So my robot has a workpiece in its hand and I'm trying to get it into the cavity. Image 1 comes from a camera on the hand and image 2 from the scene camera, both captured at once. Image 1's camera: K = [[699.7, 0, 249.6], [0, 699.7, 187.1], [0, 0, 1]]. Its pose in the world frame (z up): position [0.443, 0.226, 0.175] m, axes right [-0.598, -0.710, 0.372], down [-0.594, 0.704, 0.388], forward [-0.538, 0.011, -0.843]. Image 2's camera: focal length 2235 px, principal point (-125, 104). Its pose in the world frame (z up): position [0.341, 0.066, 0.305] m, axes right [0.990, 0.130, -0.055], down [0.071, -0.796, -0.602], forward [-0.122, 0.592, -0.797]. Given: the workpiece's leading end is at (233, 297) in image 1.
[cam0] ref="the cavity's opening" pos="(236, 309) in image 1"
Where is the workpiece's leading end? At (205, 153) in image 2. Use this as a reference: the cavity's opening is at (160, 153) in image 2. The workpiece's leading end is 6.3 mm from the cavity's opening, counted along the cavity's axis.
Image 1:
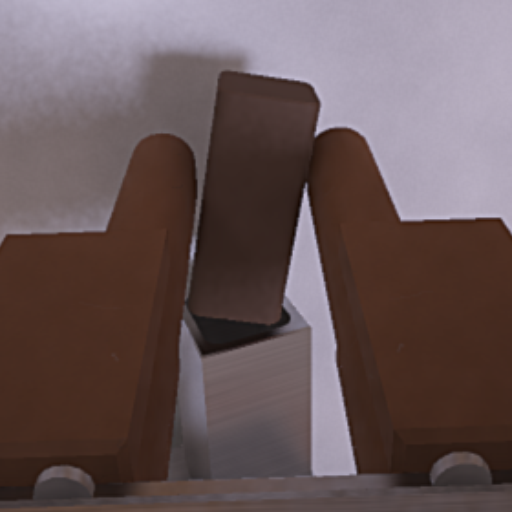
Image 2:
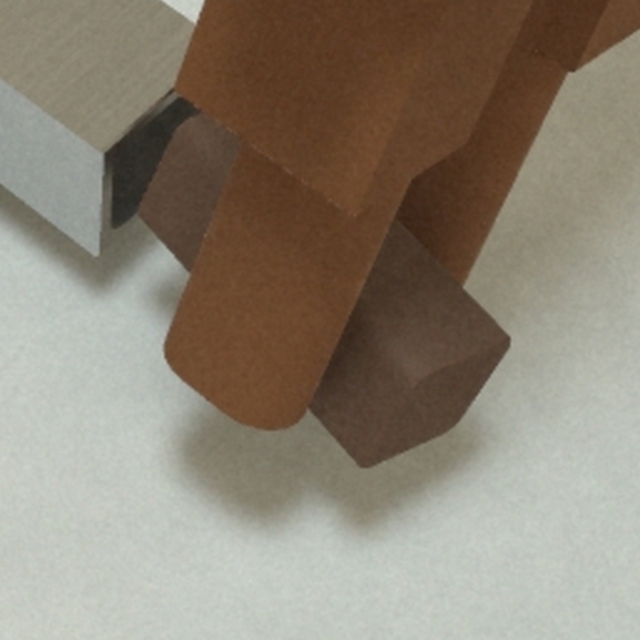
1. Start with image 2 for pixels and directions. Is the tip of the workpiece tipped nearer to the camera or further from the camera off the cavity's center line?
Further

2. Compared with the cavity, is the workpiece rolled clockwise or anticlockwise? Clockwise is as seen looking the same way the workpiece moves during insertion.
Clockwise

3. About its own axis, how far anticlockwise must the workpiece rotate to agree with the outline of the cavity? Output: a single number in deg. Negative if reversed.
21.1

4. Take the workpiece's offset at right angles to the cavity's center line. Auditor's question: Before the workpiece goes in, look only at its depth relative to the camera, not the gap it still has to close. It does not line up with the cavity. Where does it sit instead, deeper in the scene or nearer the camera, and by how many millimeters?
Nearer the camera, 2 mm

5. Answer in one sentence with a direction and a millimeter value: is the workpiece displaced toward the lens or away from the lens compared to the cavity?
It is displaced 2 mm toward the lens.

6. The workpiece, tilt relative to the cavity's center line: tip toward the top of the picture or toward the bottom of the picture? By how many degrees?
Up, 10.5 deg

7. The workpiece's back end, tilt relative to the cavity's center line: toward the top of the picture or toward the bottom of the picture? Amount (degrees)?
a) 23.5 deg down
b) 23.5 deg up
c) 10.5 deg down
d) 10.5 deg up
c
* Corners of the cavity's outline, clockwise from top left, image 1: (180, 297), (260, 277), (296, 323), (208, 347)
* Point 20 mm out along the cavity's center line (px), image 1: (232, 232)
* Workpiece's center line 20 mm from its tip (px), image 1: (247, 213)
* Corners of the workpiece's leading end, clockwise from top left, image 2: (180, 119), (278, 90), (229, 185), (133, 217)
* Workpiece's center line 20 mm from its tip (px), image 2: (299, 255)
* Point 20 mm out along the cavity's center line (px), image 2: (273, 235)
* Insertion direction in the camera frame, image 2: [-0.70, -0.54, 0.46]
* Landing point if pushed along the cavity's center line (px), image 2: (170, 128)
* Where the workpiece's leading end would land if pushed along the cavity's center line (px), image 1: (235, 321)

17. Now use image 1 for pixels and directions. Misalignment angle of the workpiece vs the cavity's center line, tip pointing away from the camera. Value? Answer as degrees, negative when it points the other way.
-4.5

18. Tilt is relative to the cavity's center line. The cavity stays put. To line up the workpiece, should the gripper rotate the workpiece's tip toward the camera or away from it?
Rotate the tip 4.5° away from the camera.
